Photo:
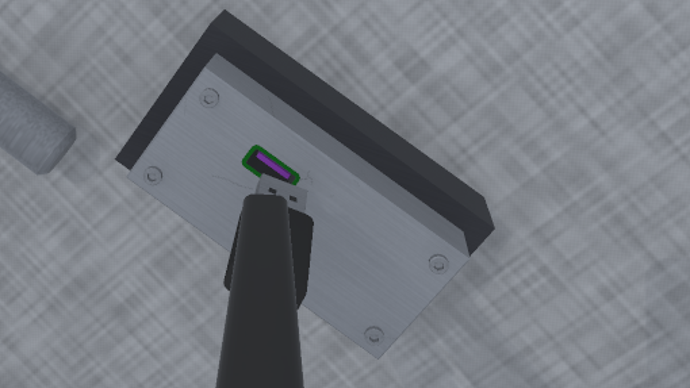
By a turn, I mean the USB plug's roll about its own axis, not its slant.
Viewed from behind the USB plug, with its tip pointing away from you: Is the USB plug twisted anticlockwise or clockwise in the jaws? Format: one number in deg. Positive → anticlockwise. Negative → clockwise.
-17
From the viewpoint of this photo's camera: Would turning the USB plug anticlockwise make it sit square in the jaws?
yes
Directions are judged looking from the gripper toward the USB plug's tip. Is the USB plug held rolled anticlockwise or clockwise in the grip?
clockwise
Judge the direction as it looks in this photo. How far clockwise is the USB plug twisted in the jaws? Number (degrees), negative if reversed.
17
